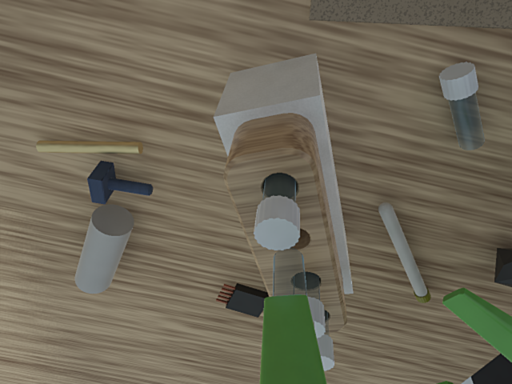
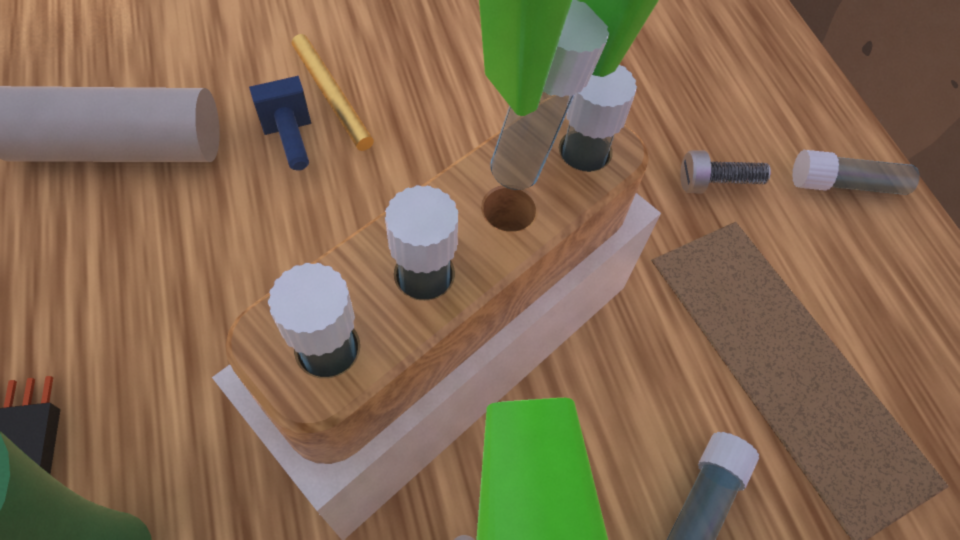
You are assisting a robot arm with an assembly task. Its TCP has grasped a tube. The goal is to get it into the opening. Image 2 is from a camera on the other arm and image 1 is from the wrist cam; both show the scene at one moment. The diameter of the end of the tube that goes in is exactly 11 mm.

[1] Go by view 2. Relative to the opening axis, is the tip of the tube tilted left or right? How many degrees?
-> left, 8°
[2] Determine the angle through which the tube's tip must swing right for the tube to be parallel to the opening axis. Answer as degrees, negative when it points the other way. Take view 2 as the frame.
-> 8
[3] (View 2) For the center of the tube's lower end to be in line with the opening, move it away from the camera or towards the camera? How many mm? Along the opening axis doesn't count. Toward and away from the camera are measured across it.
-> towards, 2 mm
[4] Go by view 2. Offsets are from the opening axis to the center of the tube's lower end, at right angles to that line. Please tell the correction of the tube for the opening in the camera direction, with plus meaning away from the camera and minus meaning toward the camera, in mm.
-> -2 mm
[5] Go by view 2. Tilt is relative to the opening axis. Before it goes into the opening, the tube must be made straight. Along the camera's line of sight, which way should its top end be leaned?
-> Toward the camera
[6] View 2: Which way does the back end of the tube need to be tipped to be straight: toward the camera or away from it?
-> The back end needs to be tipped toward the camera.
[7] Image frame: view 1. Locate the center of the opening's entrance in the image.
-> (294, 239)
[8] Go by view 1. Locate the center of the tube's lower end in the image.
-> (288, 257)
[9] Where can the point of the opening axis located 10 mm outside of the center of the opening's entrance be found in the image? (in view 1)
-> (294, 259)
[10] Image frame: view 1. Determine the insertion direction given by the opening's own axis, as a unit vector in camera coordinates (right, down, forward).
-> [0.09, -0.63, 0.77]
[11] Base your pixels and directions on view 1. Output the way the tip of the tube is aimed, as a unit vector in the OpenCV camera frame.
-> [0.05, -0.51, 0.86]
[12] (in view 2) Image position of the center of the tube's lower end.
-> (513, 171)
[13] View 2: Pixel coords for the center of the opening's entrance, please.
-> (509, 208)
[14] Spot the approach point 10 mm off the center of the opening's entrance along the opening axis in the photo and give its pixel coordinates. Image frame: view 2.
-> (513, 181)
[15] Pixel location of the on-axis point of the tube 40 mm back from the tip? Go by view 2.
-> (570, 24)
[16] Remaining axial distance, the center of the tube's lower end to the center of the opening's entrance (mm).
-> 10 mm
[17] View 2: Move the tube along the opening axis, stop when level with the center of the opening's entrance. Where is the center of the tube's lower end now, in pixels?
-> (509, 199)
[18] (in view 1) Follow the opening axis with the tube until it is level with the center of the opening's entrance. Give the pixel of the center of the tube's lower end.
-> (289, 237)
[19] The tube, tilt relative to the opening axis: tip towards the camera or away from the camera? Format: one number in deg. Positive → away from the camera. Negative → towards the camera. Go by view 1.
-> 8
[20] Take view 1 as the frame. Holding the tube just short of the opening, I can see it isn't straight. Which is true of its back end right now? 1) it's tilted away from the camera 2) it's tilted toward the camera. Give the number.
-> 2
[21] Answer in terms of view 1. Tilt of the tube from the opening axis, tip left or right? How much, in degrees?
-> left, 3°
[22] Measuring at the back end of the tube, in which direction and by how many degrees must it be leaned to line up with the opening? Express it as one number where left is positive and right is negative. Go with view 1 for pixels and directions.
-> +3°
